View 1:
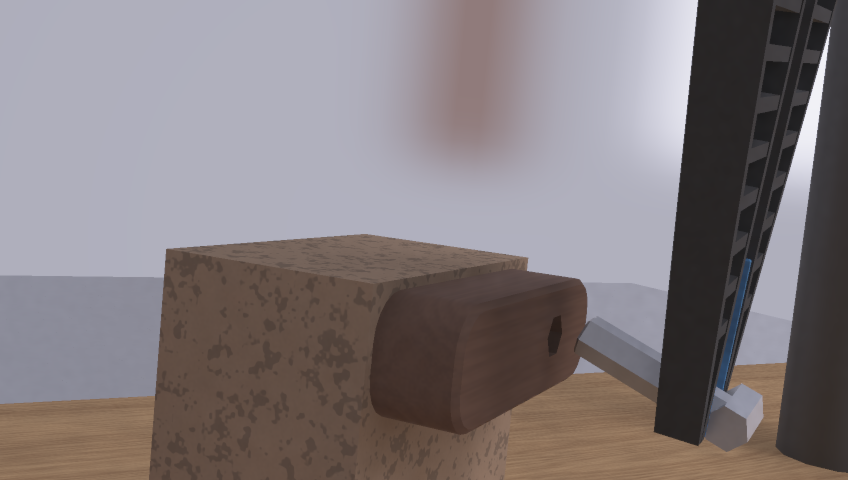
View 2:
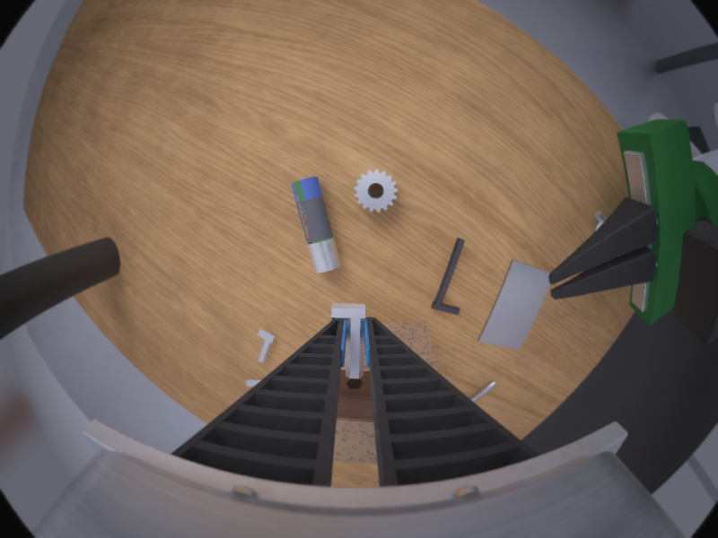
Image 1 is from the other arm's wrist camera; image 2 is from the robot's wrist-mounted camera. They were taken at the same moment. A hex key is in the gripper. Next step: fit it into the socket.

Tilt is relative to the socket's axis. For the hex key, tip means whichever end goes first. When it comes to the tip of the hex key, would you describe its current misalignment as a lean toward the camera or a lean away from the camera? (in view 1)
Toward
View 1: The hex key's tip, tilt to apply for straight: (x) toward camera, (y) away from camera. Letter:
y
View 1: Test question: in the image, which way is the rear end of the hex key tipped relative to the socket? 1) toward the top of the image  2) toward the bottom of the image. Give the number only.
2
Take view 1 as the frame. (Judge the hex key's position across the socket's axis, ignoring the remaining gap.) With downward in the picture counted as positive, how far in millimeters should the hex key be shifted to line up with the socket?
+1.6 mm
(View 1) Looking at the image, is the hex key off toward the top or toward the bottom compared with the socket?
It's off toward the top of the image.
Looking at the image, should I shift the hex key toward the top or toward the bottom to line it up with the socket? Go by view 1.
Shift it toward the bottom of the image.
